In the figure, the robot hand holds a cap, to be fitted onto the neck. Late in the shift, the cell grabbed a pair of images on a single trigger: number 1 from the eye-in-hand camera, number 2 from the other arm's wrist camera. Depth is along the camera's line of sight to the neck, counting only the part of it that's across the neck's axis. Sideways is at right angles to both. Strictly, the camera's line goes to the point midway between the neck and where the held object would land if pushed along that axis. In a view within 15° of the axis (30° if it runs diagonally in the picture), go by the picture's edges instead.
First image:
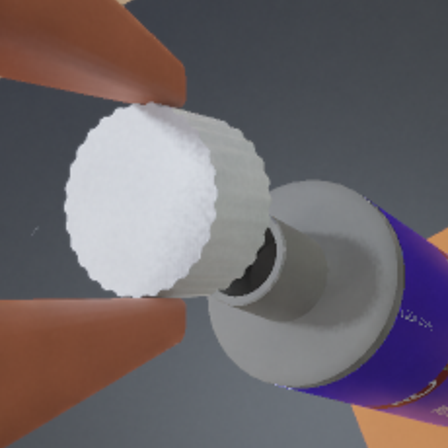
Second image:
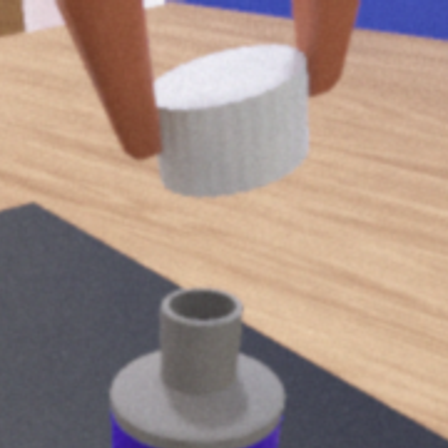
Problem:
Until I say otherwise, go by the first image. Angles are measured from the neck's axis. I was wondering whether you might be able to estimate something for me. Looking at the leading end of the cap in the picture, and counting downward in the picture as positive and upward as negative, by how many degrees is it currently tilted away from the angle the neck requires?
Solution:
-11°
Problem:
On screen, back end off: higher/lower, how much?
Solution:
Lower, 11°
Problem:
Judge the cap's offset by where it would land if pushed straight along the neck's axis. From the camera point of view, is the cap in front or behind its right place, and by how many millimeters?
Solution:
In front, 9 mm
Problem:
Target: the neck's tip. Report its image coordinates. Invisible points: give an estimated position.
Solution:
(240, 256)
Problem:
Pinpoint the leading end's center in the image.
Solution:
(193, 207)
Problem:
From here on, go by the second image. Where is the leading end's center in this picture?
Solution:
(232, 163)
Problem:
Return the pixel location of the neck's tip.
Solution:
(202, 304)
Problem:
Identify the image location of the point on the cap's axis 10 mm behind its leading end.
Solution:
(225, 90)
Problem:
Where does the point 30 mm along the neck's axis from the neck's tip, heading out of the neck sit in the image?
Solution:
(213, 124)
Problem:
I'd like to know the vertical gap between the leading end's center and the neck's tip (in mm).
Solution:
27
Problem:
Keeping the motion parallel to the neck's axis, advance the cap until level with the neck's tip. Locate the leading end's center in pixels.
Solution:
(219, 326)
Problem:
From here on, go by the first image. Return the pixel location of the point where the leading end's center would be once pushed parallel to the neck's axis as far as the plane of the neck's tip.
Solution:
(292, 256)
